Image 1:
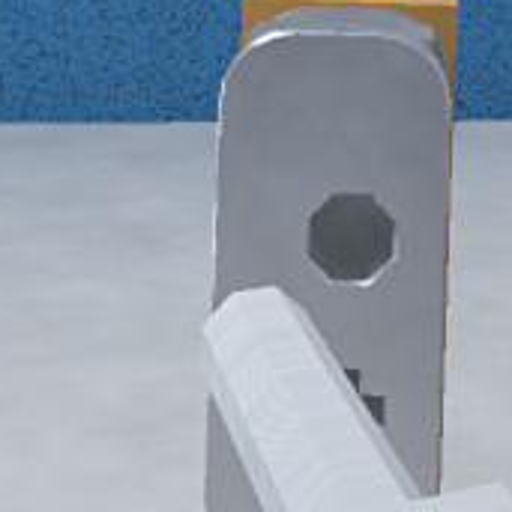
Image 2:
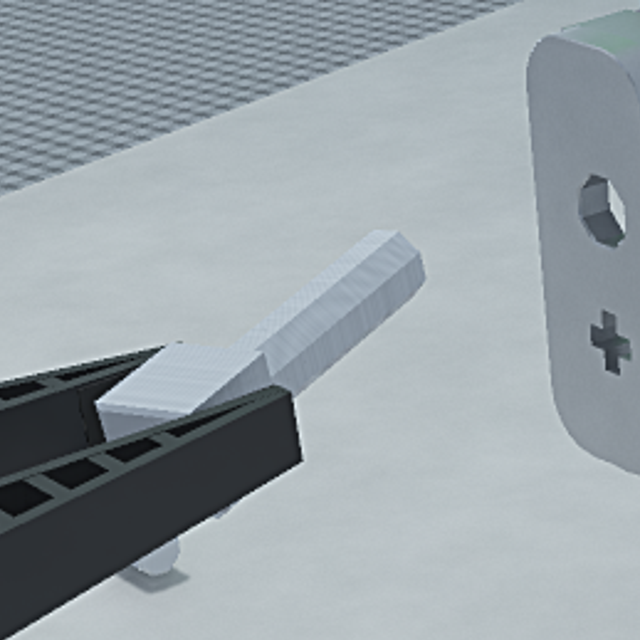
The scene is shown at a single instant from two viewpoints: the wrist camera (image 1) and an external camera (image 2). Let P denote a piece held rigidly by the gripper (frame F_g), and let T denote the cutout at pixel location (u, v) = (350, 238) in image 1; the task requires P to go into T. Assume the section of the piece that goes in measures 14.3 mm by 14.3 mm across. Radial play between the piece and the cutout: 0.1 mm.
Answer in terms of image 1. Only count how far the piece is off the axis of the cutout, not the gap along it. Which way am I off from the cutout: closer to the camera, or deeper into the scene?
Deeper into the scene.
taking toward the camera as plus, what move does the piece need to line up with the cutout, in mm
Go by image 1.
+3.3 mm
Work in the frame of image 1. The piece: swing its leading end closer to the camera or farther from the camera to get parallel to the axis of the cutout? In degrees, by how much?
farther, 1 degree
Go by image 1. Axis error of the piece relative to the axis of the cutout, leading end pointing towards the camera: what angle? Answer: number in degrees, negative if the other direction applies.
1
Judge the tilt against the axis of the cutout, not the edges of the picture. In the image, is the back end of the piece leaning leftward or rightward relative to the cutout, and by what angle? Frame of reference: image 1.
Rightward, 23°
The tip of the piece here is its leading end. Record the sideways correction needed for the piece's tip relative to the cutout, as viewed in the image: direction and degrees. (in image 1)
Right, 23°
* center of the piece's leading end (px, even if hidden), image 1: (251, 335)
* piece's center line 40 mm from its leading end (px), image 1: (341, 502)
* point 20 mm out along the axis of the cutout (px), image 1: (341, 277)
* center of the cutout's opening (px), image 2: (601, 212)
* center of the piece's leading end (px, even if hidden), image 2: (396, 260)
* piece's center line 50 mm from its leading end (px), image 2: (255, 378)
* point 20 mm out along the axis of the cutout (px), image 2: (522, 238)
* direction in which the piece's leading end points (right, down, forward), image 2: [0.49, -0.55, 0.68]
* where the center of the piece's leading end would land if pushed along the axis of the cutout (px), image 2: (570, 203)
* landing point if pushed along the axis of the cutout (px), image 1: (287, 240)
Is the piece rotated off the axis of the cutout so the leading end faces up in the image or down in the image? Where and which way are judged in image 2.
up
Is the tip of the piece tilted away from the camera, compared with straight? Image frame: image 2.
Yes
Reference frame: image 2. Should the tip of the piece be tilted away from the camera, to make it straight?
No
